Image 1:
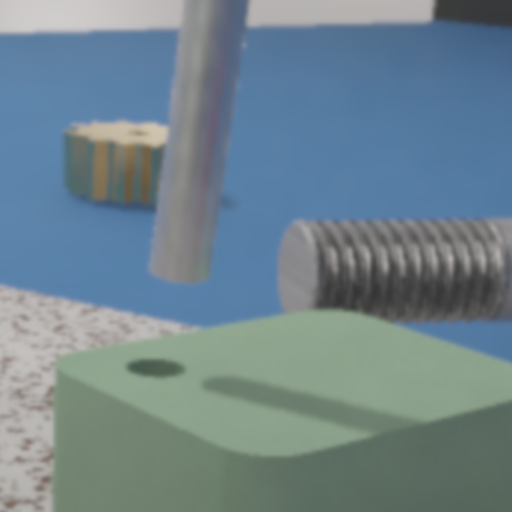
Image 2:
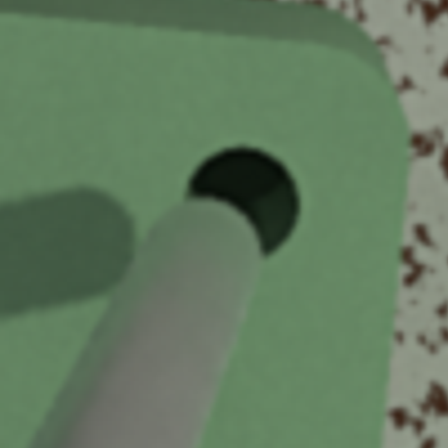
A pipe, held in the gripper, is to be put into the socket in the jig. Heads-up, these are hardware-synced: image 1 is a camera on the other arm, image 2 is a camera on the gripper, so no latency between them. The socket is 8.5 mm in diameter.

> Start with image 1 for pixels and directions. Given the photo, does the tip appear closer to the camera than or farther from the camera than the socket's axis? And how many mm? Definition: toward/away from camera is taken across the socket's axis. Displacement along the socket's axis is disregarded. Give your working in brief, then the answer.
Tip at (179, 273), socket at (155, 368)
Gap along the axis ≈ 13.8 mm
Pushed straight in, it lands at (174, 371)
Its miss has a component of 2.7 px closer to the camera
Scale that way ≈ 2.2 px/mm
Offset = 2.7 / 2.2 = 1.2 mm
Final answer: 1.2 mm closer
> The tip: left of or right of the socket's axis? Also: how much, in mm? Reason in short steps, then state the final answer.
Tip at (179, 273), socket at (155, 368)
Gap along the axis ≈ 13.8 mm
Pushed straight in, it lands at (174, 371)
Its miss has a component of 18.6 px right
Scale that way ≈ 7.29 px/mm
Offset = 18.6 / 7.29 = 2.6 mm
Final answer: 2.6 mm right
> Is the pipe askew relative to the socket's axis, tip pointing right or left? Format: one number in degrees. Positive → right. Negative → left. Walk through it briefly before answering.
Tip at (179, 273)
30 mm back along its center line: (210, 44)
If it were straight, that would be at (190, 41)
The difference has a component of 20.1 px right
At about 7.99 px/mm, that's 20.1 / 7.99 = 2.5 mm
Its back end leans asin(2.5 / 30) = 5° that way, so its tip points left
Final answer: -5
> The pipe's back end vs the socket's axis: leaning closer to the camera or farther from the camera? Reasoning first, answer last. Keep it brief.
If it were straight, the pipe would be seen about 76° from end-on
It's seen about 73° from end-on
Its back end leans 76 - 73 = 3° closer to the camera, so its tip points farther from the camera
Final answer: Closer
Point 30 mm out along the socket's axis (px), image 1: (165, 148)
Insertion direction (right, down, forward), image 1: [-0.05, 0.93, 0.37]
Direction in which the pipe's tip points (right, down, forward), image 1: [-0.14, 0.90, 0.41]
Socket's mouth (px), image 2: (241, 204)
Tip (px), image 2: (202, 258)
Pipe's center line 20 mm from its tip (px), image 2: (166, 337)
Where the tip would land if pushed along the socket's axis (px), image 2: (205, 217)
